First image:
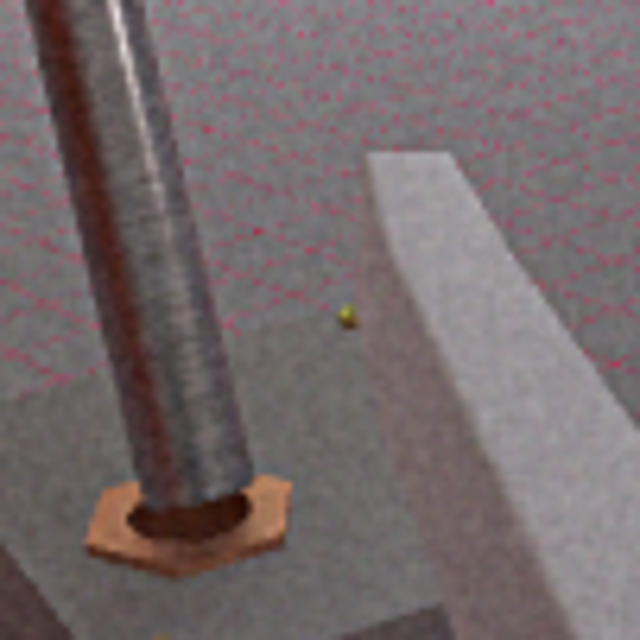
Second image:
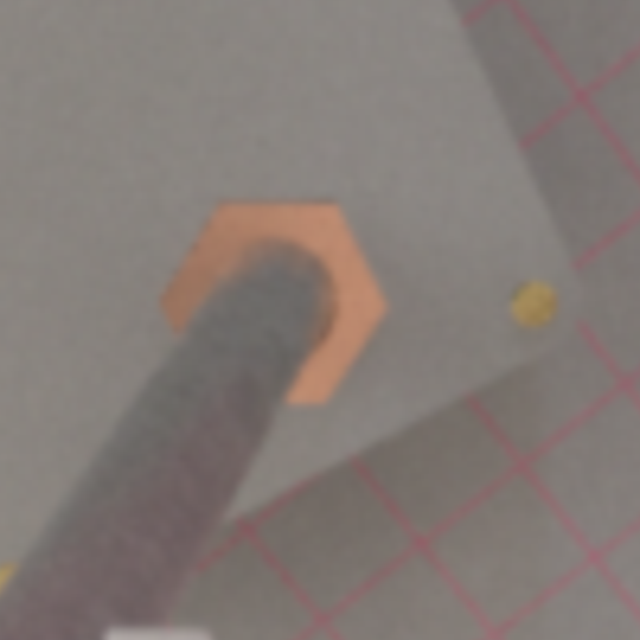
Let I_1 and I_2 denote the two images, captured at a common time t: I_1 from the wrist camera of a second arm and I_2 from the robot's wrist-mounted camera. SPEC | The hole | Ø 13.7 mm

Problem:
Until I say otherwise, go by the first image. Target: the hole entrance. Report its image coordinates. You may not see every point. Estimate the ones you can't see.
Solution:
(189, 512)
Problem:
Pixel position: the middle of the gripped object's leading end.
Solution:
(199, 493)
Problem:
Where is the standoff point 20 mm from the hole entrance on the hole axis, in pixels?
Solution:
(168, 343)
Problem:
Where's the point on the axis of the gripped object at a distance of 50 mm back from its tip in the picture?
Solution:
(92, 40)
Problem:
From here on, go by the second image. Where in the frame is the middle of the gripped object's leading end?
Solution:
(275, 295)
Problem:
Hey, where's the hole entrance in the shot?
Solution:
(273, 305)
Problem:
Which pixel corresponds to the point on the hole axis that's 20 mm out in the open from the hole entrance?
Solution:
(296, 336)
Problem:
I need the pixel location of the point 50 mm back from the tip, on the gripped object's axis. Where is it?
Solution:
(171, 465)
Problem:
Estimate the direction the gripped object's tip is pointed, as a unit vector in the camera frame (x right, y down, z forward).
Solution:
[0.28, -0.47, 0.84]
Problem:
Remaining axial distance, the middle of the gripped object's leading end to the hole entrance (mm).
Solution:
2 mm
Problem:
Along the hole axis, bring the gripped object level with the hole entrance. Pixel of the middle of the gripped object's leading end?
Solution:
(273, 292)
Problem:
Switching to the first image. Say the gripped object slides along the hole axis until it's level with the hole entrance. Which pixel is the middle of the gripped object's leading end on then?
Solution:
(201, 511)
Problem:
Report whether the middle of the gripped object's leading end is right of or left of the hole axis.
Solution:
Right
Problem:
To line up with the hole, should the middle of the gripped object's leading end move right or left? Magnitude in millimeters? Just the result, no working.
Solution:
Left, 1 mm
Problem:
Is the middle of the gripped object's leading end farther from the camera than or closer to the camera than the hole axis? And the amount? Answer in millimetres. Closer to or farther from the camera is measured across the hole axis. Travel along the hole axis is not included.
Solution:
0 mm
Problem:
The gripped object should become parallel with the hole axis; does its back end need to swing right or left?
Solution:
Right
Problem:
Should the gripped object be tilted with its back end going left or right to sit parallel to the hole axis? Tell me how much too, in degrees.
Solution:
Right, 6°
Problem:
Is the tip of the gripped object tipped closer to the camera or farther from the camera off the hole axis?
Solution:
Closer
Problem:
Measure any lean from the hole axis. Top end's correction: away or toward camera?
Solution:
toward
